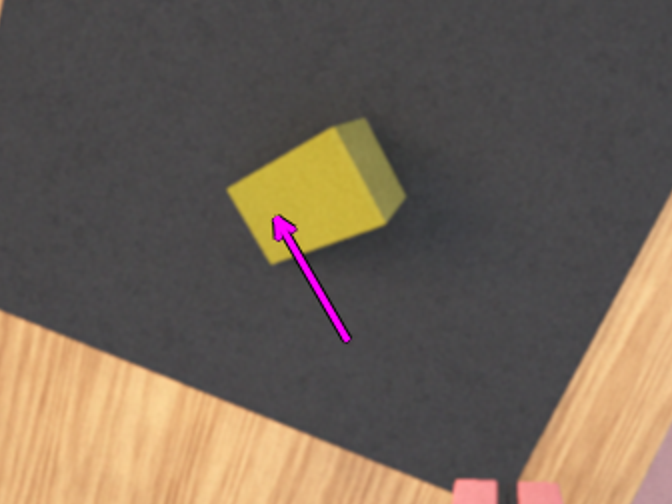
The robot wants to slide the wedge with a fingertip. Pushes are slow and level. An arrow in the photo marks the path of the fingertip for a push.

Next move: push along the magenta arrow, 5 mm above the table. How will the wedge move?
It slides, and turns clockwise by about 40° (seen from above).
